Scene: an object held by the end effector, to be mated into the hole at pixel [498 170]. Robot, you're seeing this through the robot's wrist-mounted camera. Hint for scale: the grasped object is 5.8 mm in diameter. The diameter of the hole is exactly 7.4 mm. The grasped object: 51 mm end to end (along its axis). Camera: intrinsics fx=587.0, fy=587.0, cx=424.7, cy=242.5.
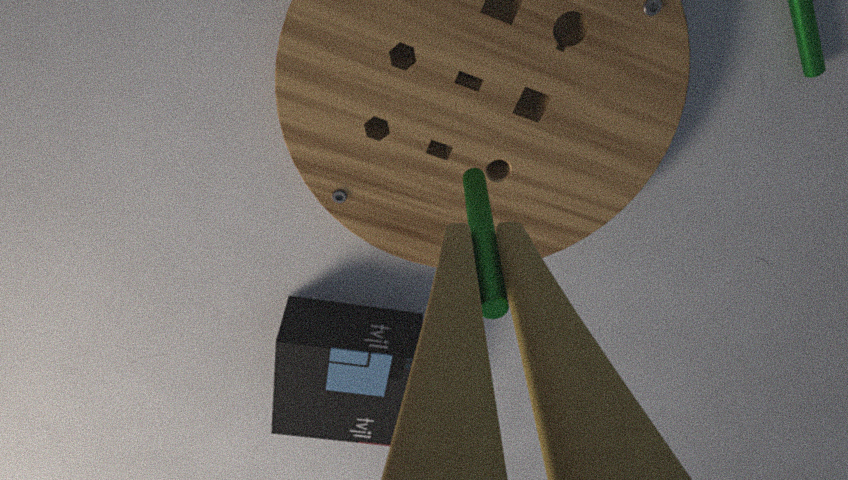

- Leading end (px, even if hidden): [473, 176]
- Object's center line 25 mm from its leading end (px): [481, 230]
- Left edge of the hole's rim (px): [487, 172]
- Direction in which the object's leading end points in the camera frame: [-0.01, -0.58, 0.82]
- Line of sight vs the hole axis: 29.0°
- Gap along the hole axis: 35.3 mm
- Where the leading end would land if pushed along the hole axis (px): [465, 121]
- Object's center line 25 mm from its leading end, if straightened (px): [481, 230]
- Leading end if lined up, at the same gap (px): [512, 231]

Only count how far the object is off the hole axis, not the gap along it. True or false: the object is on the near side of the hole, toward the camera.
True

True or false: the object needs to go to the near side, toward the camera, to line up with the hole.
False
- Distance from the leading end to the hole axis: 20.5 mm
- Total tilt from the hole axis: 0.1°
